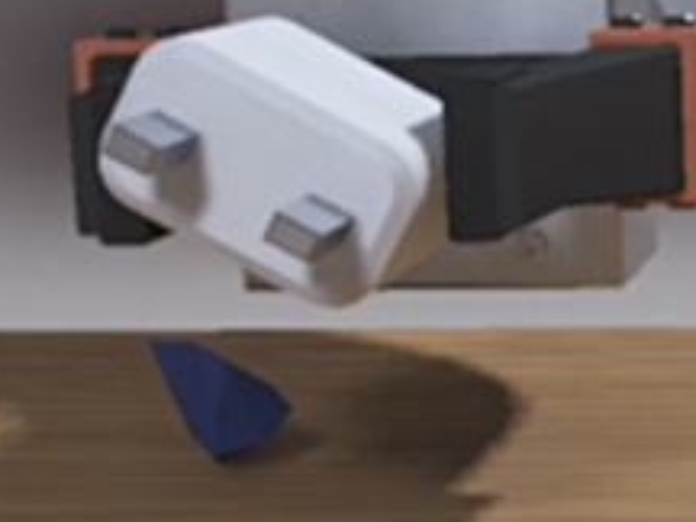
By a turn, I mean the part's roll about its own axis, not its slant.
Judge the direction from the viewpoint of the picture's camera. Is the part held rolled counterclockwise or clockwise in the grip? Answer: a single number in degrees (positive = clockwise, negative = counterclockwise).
+29.1
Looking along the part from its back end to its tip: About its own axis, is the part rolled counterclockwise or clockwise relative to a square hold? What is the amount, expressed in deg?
counterclockwise, 29.1 degrees
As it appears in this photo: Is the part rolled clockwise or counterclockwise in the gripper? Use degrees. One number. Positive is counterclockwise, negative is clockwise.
-29.1
